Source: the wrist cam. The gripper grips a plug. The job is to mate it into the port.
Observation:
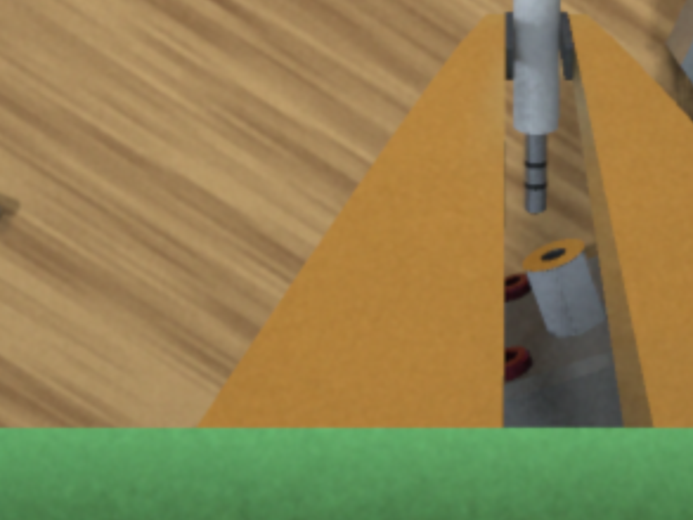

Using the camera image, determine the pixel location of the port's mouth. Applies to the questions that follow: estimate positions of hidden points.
[553, 254]

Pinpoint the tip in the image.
[535, 210]

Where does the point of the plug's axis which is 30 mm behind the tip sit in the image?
[536, 21]

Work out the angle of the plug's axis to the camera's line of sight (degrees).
61.2 degrees

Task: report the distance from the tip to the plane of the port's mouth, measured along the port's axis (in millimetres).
8.6 mm

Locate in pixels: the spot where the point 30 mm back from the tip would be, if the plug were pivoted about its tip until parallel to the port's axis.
[467, 24]

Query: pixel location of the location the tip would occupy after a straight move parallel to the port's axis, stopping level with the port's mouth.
[554, 262]

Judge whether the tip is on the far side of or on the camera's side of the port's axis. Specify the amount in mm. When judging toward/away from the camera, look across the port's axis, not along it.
camera's side, 2.9 mm

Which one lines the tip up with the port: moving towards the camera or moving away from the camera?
away

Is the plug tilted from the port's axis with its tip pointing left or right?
left

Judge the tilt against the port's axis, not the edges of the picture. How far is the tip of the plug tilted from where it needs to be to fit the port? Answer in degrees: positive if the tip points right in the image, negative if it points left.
-18.4°

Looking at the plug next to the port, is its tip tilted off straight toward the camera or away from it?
Its tip is tilted off away from the camera.

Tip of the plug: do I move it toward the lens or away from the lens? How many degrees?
Toward the lens, 12.1°

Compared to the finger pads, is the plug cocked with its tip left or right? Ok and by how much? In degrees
0.0 degrees
